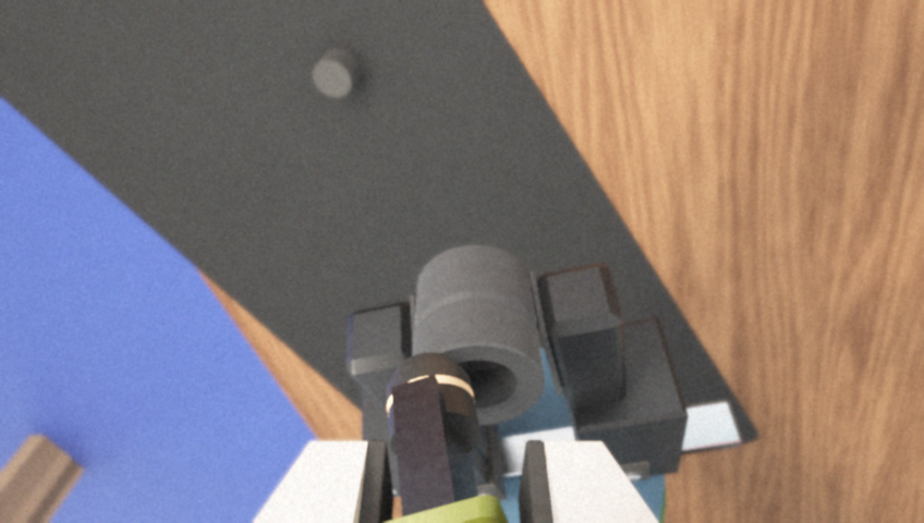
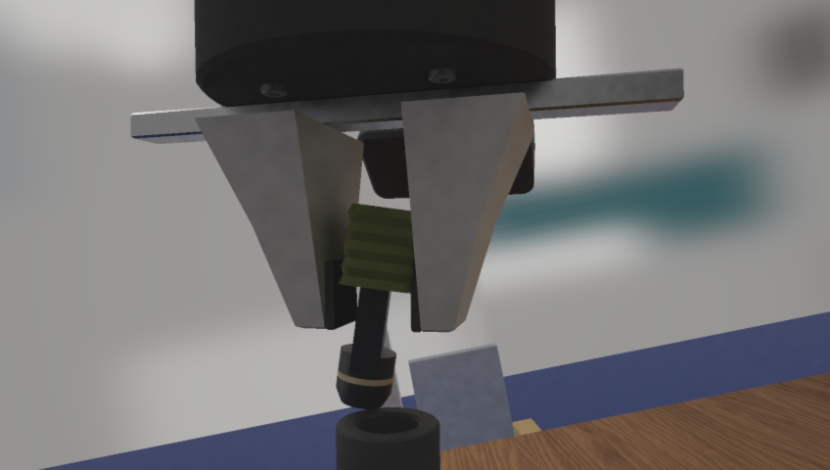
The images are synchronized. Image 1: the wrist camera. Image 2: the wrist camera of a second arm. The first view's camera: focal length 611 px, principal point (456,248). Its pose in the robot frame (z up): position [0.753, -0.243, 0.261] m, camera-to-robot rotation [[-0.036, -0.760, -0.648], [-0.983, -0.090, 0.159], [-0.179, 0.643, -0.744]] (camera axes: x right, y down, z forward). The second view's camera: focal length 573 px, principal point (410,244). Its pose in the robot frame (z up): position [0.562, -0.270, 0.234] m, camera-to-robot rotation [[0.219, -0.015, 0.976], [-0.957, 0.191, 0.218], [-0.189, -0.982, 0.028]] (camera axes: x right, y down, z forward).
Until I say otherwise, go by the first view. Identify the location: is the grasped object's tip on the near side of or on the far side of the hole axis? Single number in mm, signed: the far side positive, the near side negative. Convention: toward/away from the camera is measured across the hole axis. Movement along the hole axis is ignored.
-6.2

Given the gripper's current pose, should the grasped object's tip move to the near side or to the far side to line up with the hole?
far side

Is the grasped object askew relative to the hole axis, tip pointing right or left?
left

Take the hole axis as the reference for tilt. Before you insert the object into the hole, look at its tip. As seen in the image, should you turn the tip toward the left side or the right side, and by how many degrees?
The right side, 9 degrees

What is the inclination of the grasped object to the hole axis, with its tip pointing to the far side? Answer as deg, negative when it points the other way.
1
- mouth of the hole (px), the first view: (477,388)
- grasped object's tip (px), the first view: (426,373)
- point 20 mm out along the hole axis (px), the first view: (481,513)
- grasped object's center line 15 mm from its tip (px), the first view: (439,464)
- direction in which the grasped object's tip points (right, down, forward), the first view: [-0.15, -0.63, 0.76]
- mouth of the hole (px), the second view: (387,422)
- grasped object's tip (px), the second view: (362,401)
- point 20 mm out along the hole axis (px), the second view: (386,323)
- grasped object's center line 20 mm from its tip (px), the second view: (374,310)
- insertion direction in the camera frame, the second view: [0.01, 1.00, 0.01]
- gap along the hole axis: 1.9 mm
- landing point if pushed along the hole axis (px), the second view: (362,410)
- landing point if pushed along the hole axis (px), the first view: (427,363)
